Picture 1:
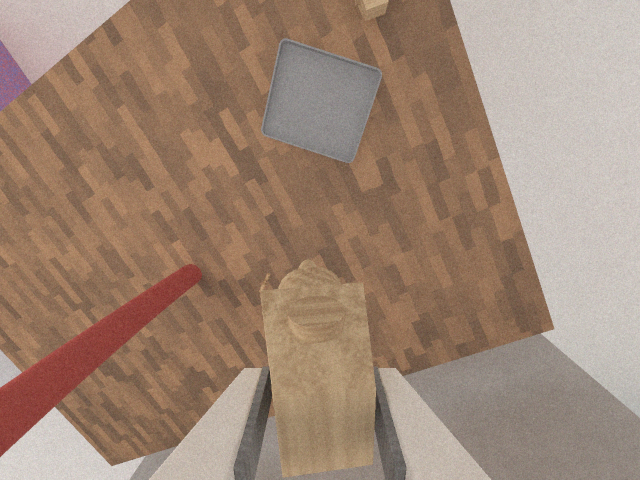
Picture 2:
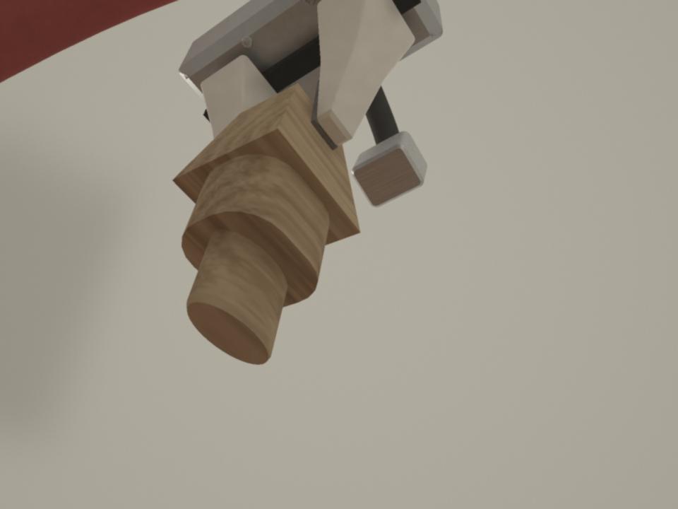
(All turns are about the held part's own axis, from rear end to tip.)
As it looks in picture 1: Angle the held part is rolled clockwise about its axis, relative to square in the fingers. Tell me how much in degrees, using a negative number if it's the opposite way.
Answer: -2
